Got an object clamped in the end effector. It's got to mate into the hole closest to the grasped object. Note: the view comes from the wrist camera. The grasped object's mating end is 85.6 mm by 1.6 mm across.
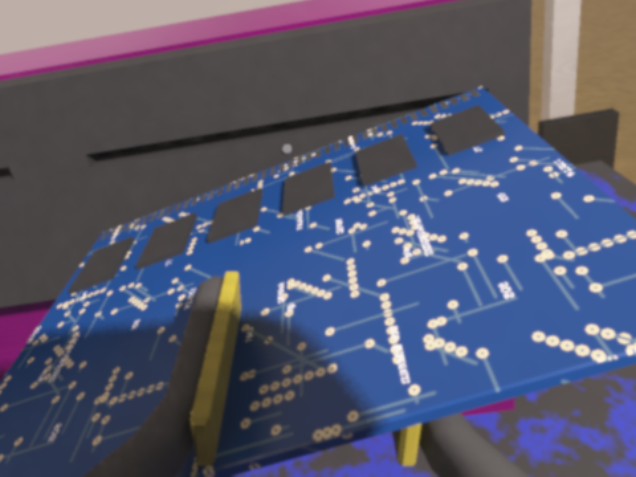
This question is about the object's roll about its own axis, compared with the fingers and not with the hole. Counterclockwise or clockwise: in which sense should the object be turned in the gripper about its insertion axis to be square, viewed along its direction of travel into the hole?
Clockwise

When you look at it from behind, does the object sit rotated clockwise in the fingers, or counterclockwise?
counterclockwise

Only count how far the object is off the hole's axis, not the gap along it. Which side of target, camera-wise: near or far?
Far.

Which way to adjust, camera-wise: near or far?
Near.

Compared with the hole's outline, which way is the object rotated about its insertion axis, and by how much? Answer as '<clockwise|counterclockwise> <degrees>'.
counterclockwise 13.3

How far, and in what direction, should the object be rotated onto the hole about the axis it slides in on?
13.3 degrees clockwise

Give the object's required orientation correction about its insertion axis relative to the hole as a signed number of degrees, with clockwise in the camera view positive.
13.3°
